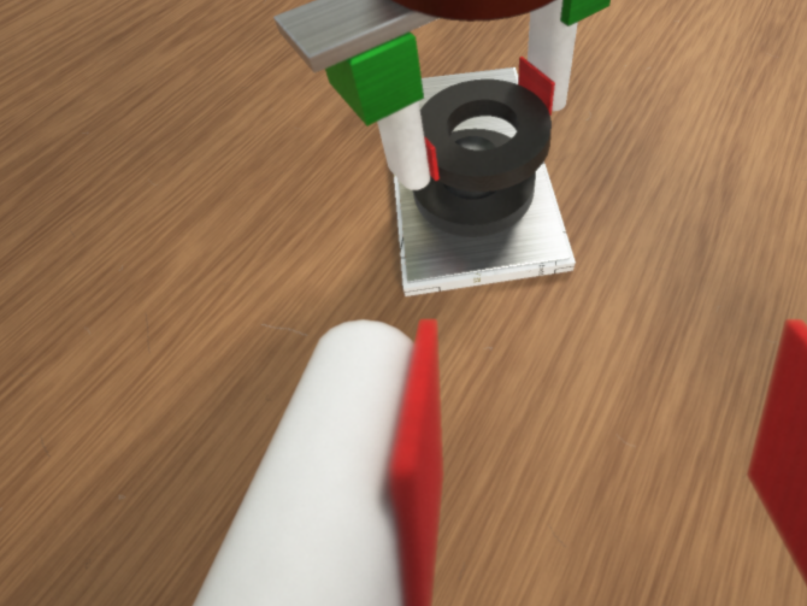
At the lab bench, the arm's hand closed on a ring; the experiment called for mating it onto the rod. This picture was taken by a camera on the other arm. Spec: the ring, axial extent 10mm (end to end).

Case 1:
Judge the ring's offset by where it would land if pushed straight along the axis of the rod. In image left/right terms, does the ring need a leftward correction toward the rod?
Yes
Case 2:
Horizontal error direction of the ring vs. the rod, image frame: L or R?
R
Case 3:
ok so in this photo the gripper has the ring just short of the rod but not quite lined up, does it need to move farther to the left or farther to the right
farther to the left
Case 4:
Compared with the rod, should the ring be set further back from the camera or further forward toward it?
Further forward
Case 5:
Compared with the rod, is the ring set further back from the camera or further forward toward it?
Further back
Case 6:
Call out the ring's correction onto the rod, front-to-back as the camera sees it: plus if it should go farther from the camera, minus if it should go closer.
-1.7 mm
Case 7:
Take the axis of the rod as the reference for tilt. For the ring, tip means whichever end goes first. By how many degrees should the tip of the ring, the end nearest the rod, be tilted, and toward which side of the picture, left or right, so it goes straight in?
2° to the left
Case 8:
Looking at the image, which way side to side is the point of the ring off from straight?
Right
